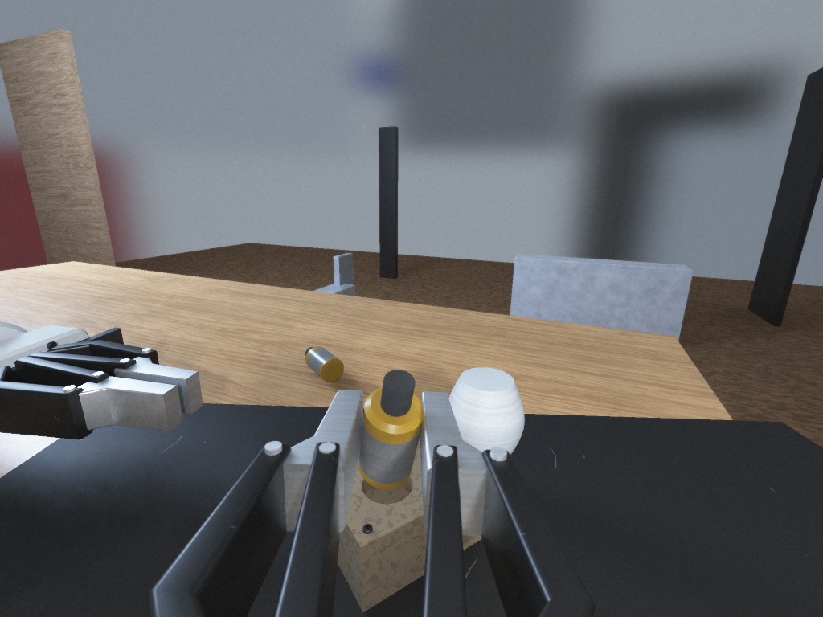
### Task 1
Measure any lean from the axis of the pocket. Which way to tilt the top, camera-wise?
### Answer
Away from the camera.
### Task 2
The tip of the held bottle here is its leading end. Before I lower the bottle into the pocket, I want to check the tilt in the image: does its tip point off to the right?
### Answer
No
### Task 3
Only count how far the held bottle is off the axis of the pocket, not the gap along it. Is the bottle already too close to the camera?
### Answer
Yes
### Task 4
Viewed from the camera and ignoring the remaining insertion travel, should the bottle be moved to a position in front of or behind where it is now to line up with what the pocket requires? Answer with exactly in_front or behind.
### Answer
behind
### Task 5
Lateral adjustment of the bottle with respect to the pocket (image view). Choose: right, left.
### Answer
Right
